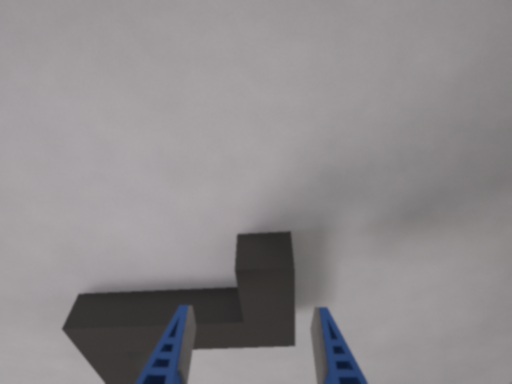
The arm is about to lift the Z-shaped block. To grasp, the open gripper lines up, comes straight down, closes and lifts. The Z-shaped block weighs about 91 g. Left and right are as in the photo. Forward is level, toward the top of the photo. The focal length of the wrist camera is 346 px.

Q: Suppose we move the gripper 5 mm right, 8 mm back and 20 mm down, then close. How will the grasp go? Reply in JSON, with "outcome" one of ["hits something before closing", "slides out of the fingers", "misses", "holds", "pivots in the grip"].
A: {"outcome": "holds"}

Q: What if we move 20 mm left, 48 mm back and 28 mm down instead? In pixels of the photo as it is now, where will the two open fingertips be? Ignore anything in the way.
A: (174, 319) and (259, 320)

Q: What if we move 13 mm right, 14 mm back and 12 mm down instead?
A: (230, 309) and (334, 310)
